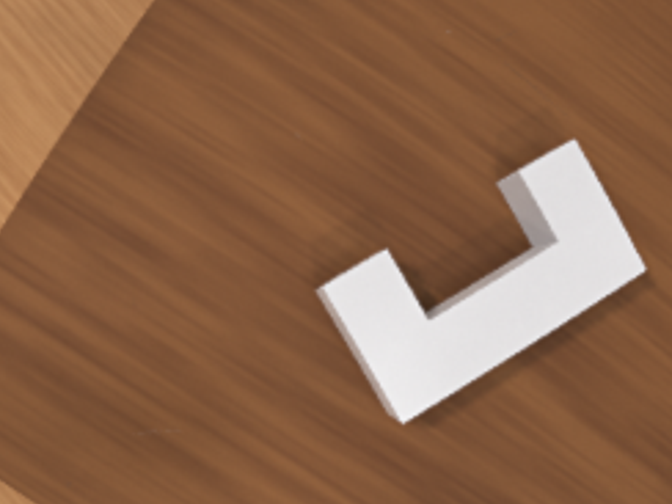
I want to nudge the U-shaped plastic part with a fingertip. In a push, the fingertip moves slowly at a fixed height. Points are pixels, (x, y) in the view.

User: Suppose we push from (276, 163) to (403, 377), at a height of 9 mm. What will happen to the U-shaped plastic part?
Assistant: It slides, and turns counterclockwise by about 40° (seen from above).
